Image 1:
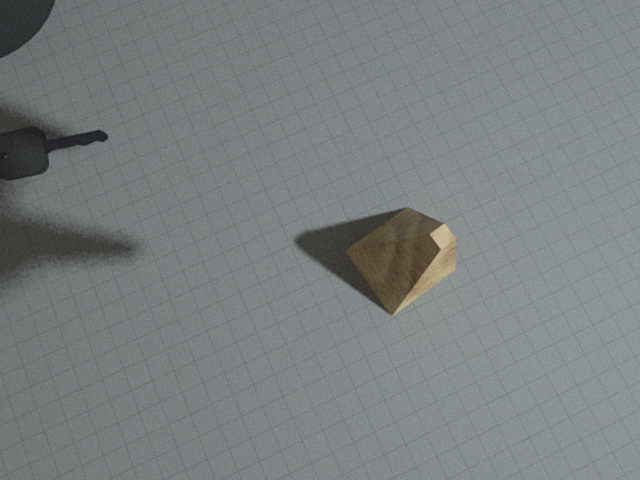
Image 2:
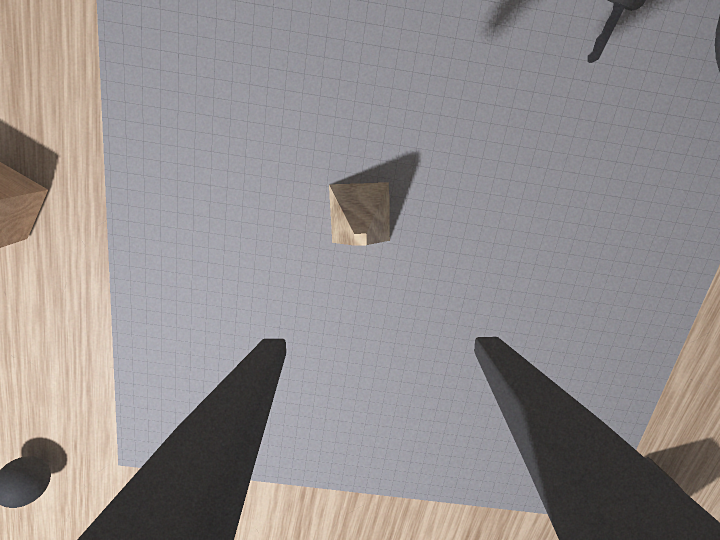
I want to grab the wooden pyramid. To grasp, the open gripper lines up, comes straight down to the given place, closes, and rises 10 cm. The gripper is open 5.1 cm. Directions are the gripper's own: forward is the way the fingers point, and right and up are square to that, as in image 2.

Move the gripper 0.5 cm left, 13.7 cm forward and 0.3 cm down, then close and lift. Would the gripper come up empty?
No

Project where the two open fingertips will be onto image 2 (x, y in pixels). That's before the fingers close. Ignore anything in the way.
(316, 234) and (403, 233)

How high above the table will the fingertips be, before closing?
5.1 cm

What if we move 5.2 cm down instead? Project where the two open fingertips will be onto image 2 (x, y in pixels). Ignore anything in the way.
(296, 494) and (461, 492)

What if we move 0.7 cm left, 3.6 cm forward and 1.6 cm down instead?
(285, 336) and (425, 335)

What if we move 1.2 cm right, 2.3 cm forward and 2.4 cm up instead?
(332, 239) and (499, 238)

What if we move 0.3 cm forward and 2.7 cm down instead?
(293, 422) and (464, 421)

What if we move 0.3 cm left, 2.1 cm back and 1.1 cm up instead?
(254, 350) and (491, 348)

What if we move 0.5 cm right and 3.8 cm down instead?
(309, 459) and (479, 458)

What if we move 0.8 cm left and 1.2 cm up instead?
(251, 304) and (446, 302)

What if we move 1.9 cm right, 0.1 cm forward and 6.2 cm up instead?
(352, 99) and (578, 98)
